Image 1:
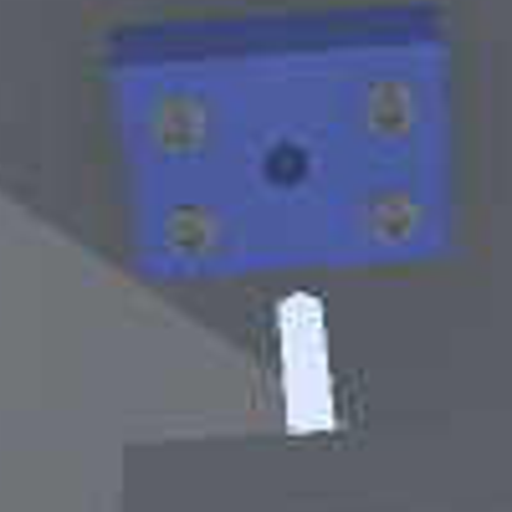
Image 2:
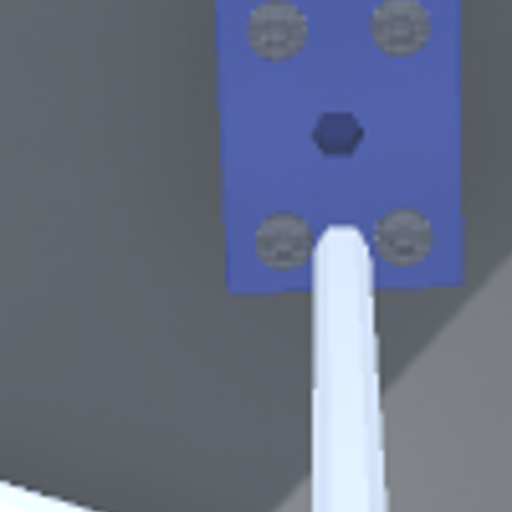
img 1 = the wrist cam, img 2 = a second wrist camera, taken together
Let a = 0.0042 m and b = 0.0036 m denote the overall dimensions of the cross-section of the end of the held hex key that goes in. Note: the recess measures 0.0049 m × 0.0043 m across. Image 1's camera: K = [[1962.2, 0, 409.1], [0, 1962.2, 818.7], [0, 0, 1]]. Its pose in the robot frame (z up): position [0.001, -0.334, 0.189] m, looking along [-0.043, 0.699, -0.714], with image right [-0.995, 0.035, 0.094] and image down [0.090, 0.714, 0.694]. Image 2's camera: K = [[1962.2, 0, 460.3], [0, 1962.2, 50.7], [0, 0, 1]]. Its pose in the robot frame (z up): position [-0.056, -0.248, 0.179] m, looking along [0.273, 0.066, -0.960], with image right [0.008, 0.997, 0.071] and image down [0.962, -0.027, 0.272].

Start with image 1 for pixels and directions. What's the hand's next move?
It's lined up and straight, so guide it straight in.
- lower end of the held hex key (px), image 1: (300,312)
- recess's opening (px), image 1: (286,165)
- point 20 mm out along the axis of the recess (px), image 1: (296,267)
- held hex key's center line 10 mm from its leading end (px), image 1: (306,373)
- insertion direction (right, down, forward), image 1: [-0.09, -0.69, 0.71]
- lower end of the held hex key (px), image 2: (341,248)
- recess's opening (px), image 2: (337,134)
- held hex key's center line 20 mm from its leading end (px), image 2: (345,359)
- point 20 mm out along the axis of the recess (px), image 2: (340,211)
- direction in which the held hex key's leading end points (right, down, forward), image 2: [-0.07, -0.28, 0.96]
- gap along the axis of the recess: 28 mm
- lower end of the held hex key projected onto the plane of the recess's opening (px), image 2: (337,135)
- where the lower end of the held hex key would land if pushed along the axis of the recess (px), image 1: (284,165)
